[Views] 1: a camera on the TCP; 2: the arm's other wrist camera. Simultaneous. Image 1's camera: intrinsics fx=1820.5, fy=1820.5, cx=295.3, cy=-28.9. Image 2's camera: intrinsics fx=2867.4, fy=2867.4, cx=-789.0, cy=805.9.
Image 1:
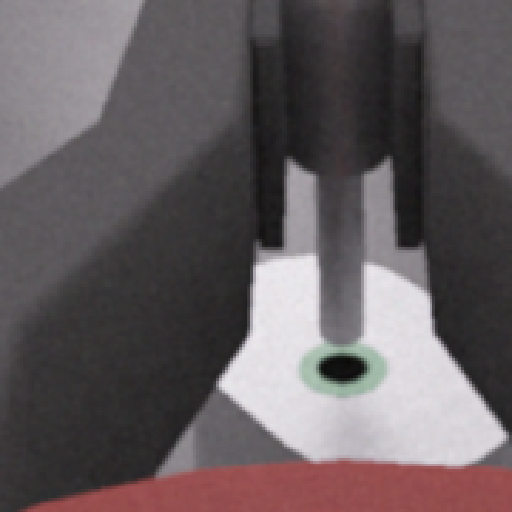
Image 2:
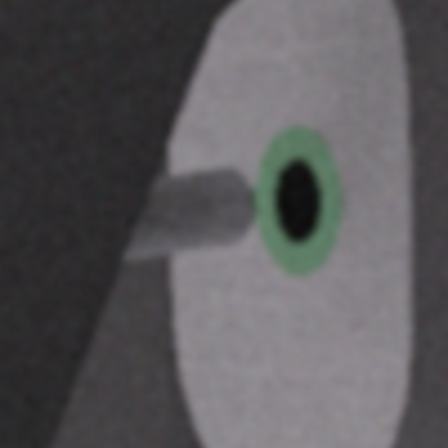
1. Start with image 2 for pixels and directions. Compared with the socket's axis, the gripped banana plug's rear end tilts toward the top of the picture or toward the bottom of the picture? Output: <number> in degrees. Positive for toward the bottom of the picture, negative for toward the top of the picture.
0
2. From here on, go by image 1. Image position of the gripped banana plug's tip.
[342, 337]
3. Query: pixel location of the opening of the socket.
[342, 368]
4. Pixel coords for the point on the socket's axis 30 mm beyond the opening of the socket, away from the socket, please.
[337, 52]
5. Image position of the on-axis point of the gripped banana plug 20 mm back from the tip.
[338, 128]
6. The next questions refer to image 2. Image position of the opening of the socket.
[298, 201]
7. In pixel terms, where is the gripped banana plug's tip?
[241, 205]
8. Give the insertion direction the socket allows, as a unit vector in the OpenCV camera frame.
[0.97, -0.15, 0.19]
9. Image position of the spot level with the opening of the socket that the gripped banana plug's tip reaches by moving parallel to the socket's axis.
[299, 198]
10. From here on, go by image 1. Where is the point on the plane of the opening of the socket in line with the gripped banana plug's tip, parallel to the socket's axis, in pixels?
[342, 370]
